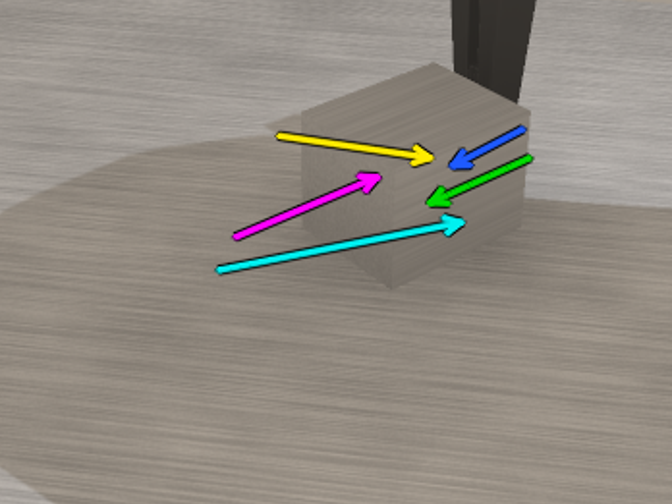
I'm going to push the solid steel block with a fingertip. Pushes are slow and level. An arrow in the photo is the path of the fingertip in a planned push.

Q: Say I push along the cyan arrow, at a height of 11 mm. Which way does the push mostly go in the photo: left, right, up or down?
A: right

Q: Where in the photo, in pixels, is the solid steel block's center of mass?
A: (414, 170)

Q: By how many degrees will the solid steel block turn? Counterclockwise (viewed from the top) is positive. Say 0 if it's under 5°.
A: 34
